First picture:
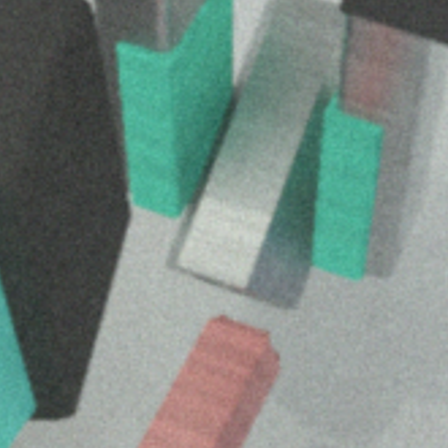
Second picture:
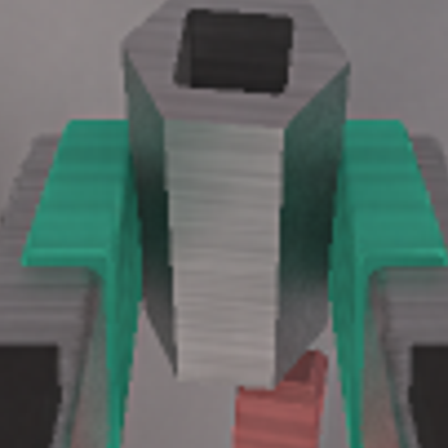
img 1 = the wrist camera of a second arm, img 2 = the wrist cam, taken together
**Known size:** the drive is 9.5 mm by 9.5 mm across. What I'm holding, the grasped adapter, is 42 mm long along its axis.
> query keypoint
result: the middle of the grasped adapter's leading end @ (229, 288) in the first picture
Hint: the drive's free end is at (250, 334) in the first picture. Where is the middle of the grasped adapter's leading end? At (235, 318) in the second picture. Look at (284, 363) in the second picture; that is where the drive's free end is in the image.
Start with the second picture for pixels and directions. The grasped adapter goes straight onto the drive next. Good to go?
No. Tilt the grasped adapter's tail end 20 deg to the far side, pivoting on its leading end. Roll it 4 deg clockwise, as seen from its tail end. Move the grasped adapter 6.0 mm right. Then guide it straight on.
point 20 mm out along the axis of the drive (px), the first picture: (312, 217)
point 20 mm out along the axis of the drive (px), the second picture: (299, 212)
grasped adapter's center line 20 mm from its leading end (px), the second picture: (235, 205)
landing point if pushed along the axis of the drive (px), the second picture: (232, 356)
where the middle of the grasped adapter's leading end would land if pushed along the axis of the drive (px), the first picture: (211, 320)
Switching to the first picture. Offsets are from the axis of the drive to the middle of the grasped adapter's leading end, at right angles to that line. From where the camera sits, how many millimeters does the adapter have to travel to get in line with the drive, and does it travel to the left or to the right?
5.6 mm, to the right
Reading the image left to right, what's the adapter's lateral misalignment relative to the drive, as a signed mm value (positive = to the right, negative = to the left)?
-5.6 mm
